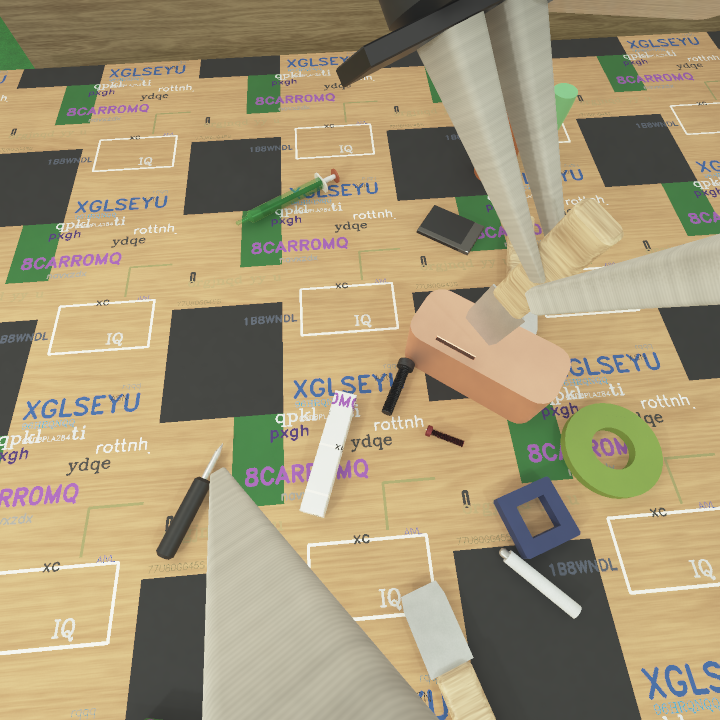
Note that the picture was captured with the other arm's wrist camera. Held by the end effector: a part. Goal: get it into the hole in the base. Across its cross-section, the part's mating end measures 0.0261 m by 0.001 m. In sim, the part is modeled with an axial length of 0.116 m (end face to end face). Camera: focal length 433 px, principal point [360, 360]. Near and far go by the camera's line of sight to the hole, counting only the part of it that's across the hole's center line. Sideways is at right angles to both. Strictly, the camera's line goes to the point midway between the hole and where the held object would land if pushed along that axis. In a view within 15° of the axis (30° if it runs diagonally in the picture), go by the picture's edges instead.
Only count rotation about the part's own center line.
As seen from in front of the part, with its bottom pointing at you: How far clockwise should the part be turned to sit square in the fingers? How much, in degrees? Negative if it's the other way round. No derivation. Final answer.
0

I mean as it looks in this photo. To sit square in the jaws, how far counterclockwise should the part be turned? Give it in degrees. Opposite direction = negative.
0
